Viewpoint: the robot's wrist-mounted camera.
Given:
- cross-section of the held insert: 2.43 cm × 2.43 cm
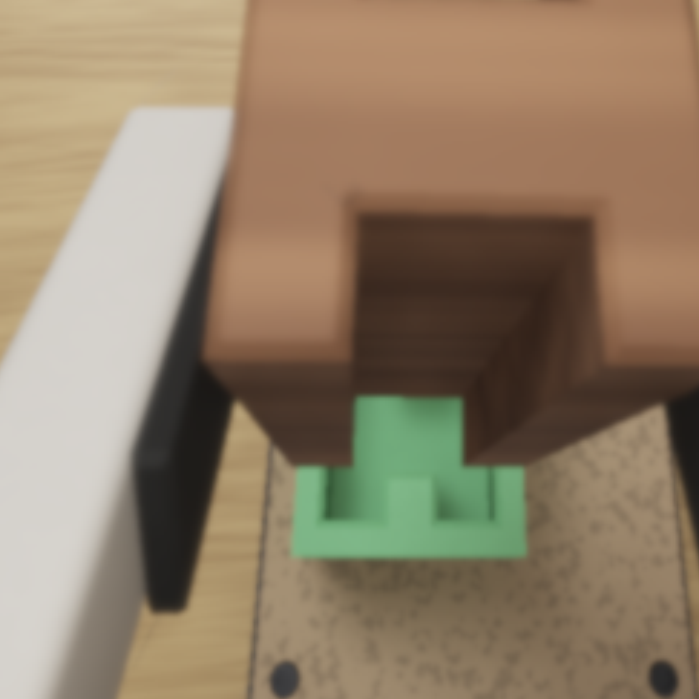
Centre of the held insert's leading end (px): [410, 340]
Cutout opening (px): [411, 420]
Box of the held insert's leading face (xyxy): [299, 231, 514, 460]
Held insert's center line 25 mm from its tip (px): [421, 297]

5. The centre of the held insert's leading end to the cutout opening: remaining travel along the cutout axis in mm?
Hard to tell from nearly end-on: probably 65 to 86 mm. A look from the side would settle it.
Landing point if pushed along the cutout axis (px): [409, 414]
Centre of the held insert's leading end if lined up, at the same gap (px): [412, 349]

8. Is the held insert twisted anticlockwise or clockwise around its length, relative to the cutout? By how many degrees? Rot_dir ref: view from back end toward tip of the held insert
0°

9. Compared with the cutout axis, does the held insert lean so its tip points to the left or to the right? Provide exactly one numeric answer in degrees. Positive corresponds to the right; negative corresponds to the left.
-2

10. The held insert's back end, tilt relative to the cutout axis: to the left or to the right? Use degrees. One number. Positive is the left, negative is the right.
-2

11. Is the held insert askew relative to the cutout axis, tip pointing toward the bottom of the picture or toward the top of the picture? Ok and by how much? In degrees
1° up
